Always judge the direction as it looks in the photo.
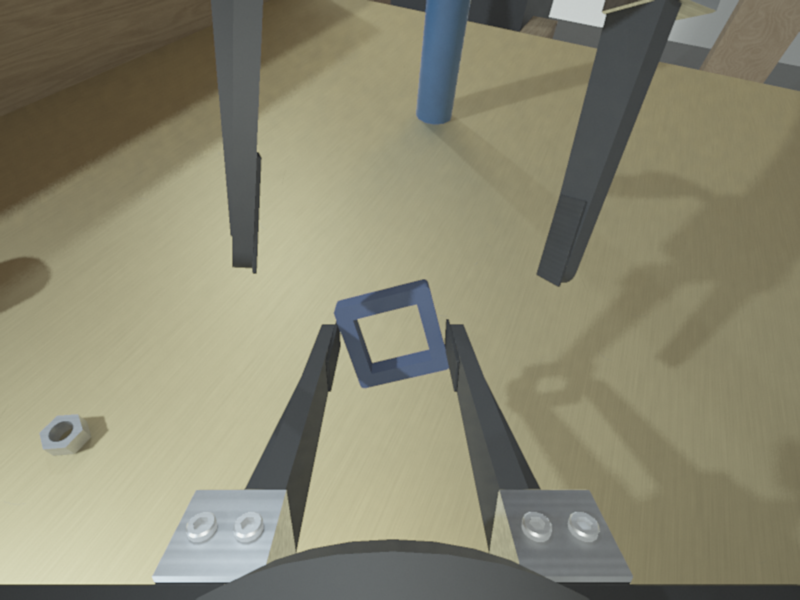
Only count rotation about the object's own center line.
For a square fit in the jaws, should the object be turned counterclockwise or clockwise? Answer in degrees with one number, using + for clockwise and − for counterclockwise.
+15
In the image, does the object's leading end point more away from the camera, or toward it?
Away
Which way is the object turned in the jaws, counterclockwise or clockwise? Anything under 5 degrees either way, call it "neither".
Counterclockwise
